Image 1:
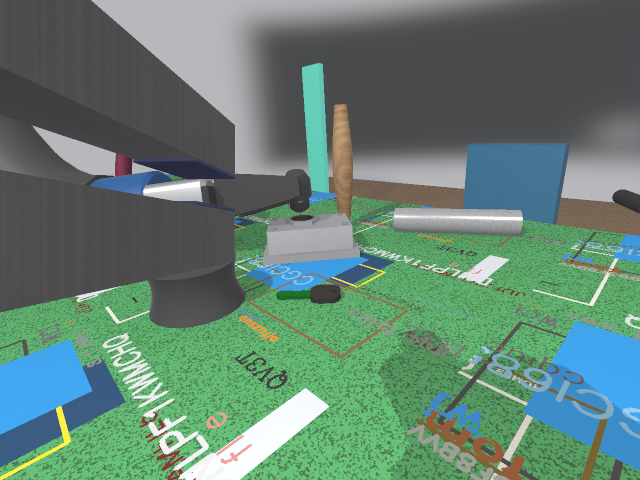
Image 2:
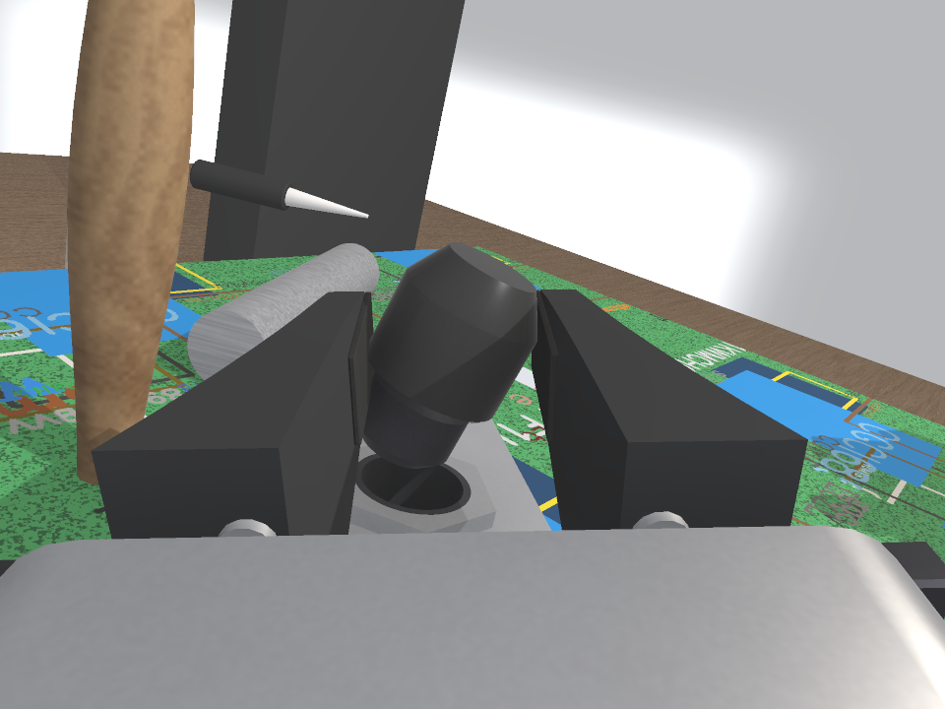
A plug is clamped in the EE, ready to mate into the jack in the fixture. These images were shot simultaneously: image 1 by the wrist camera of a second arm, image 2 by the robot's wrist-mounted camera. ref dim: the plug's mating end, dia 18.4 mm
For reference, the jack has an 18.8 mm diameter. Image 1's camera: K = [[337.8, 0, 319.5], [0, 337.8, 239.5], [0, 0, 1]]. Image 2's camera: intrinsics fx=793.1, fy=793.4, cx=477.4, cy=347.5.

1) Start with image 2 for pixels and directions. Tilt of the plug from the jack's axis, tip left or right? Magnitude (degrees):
15° left
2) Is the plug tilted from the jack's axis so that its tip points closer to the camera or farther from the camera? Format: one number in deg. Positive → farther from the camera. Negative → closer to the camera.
-1
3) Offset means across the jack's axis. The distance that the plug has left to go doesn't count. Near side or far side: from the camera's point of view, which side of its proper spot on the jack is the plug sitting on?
Near side
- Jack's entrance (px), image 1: [302, 217]
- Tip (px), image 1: [300, 208]
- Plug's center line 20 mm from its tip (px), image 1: [297, 189]
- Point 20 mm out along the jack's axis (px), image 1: [300, 196]
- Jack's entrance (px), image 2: [412, 481]
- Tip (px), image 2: [394, 445]
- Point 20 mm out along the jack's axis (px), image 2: [435, 380]
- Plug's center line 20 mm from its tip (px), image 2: [447, 349]
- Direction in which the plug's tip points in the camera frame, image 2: [-0.47, 0.84, 0.28]
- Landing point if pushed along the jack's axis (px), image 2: [386, 482]
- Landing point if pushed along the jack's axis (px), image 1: [300, 216]
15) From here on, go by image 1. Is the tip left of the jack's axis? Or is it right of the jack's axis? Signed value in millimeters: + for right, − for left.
-1.1
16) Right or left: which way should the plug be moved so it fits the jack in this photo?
right
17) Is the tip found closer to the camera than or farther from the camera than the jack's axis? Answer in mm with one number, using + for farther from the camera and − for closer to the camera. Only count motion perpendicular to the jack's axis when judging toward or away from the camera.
+4.9
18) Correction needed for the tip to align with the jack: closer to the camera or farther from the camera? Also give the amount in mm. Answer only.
4.9 mm closer
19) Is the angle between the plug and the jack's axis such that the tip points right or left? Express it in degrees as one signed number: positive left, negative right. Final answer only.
-3
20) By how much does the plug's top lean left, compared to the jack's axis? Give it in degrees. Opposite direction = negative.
+3
